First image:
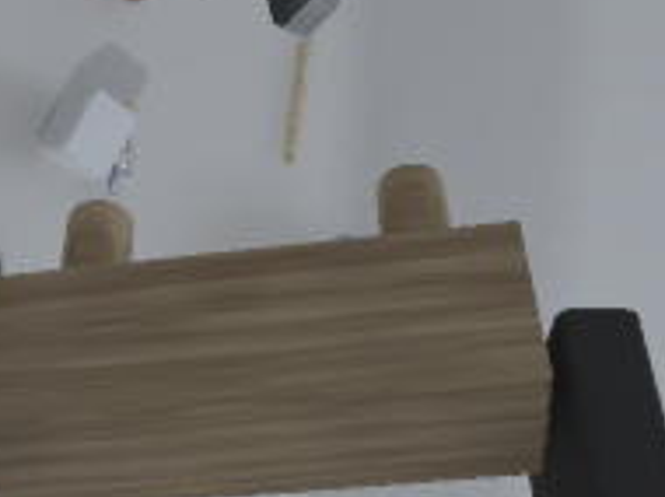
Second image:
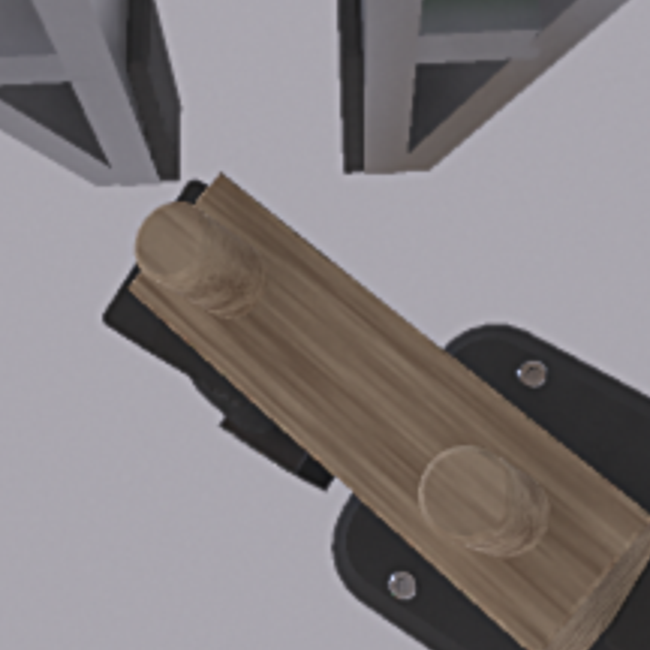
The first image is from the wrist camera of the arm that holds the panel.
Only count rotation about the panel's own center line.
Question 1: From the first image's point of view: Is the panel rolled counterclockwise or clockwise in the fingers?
Counterclockwise
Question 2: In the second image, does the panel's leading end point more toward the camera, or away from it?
Toward
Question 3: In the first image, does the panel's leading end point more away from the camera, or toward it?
Away
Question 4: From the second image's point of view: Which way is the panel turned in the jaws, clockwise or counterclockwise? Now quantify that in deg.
Clockwise, 9°
